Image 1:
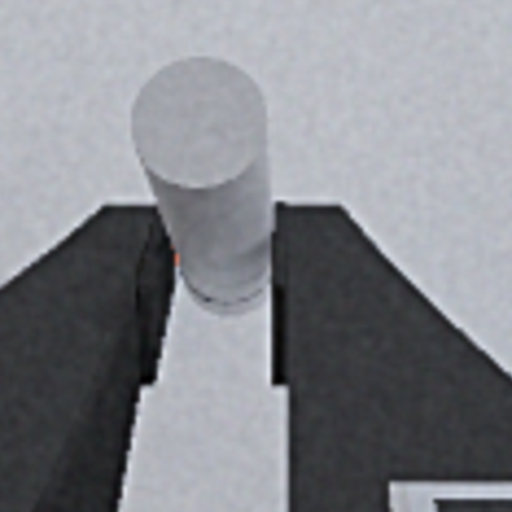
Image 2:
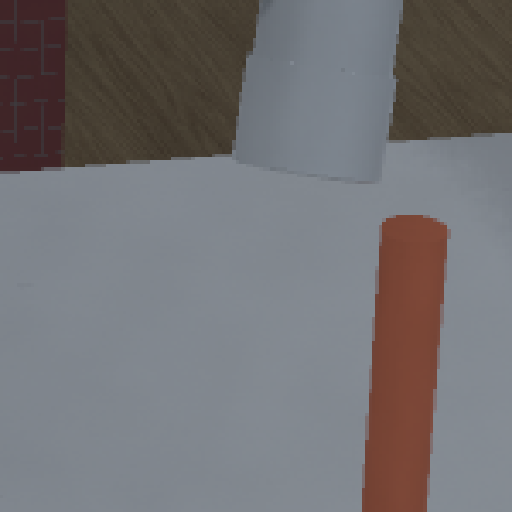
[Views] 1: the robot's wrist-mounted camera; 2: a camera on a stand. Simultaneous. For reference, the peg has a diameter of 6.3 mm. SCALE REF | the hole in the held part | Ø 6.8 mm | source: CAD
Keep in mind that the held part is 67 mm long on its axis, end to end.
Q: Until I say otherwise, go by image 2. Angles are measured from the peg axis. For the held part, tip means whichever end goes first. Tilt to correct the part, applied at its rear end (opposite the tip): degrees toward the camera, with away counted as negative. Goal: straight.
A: 21°
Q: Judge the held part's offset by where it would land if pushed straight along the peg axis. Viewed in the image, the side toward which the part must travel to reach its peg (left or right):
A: Right
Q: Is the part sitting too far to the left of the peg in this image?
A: Yes
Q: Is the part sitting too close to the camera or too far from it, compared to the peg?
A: Too far
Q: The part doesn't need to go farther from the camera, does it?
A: No, it doesn't.
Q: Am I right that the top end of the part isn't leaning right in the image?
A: No
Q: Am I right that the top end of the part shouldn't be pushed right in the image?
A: Yes
